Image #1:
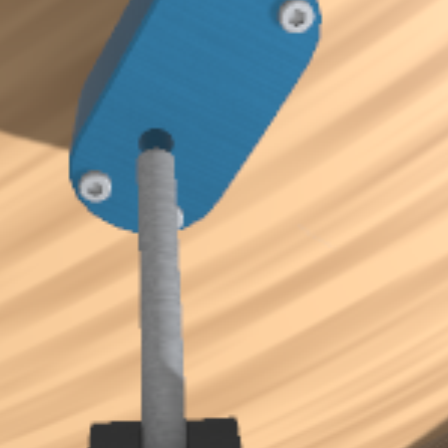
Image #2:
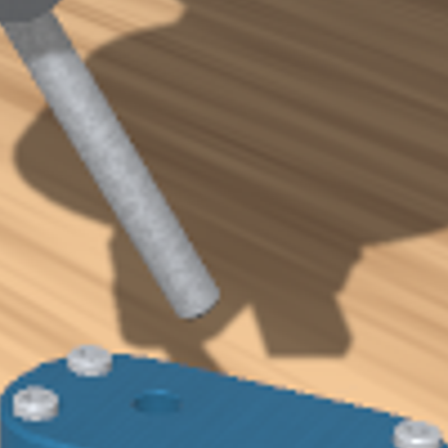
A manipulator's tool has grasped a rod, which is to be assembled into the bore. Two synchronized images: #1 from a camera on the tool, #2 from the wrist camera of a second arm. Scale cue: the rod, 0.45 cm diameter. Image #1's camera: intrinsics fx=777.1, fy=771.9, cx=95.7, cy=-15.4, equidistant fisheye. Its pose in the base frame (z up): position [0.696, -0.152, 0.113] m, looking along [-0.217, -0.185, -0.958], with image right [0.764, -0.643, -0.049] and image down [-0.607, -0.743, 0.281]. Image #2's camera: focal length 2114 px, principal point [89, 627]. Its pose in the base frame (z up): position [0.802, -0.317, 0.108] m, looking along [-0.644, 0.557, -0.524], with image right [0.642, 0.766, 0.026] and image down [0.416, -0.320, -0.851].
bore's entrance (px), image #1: [155, 144]
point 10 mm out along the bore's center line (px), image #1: [157, 182]
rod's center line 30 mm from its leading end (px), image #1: [163, 397]

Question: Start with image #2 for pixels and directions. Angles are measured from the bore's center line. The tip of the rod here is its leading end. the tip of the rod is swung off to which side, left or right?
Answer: right

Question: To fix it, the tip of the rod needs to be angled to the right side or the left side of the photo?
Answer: It needs to be angled to the left side.
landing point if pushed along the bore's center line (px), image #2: [196, 402]
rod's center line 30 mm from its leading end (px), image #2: [37, 35]

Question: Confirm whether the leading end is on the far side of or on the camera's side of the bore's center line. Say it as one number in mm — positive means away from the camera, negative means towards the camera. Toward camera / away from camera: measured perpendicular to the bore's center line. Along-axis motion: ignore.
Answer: 1

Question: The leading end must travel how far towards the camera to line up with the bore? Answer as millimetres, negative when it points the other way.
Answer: 1
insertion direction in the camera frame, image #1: [0.05, -0.28, 0.96]
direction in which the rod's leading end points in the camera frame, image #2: [0.50, 0.72, 0.48]
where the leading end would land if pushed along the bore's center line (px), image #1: [153, 119]
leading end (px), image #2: [201, 309]
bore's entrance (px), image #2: [157, 403]
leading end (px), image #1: [155, 154]
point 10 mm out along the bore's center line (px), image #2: [162, 306]

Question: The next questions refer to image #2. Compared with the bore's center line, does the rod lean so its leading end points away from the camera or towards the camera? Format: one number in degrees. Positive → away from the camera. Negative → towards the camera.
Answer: 4

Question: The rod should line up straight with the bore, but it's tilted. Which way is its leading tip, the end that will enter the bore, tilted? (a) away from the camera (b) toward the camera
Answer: a
